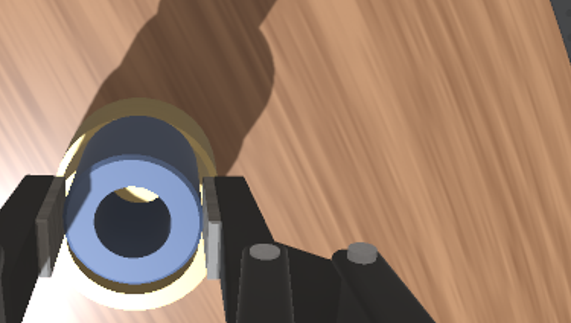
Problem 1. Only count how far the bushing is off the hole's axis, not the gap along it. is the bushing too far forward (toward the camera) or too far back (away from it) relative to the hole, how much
too far forward, 16.7 mm
